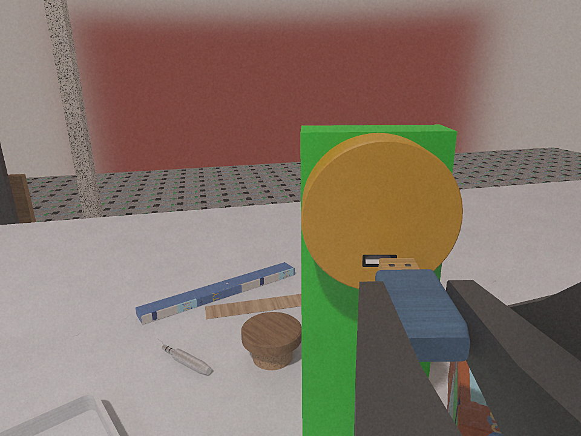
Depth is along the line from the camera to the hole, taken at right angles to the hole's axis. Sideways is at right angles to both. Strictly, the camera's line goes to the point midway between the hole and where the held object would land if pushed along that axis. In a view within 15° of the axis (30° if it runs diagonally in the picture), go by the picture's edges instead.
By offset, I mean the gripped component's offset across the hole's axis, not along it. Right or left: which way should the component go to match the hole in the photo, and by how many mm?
Left, 5.0 mm
